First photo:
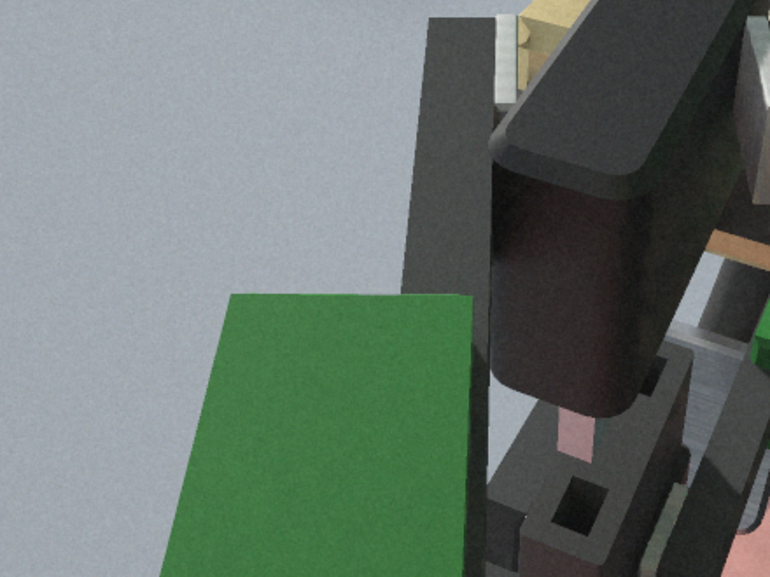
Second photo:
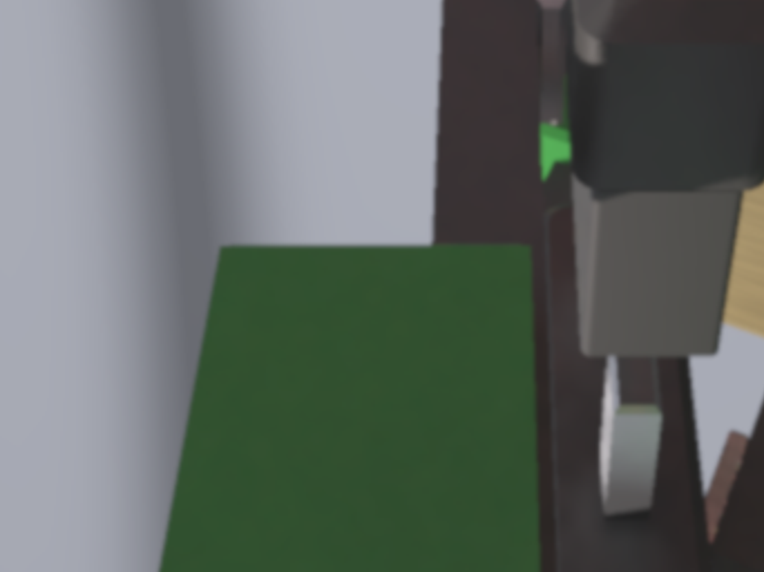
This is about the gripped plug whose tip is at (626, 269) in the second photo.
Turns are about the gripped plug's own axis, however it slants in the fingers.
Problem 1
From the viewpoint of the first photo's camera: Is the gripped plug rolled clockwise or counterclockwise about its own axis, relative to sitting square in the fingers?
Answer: Clockwise
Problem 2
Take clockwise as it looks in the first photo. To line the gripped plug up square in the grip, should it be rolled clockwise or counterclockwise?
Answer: Counterclockwise
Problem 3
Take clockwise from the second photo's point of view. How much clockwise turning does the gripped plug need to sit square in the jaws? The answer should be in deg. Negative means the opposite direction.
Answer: 24
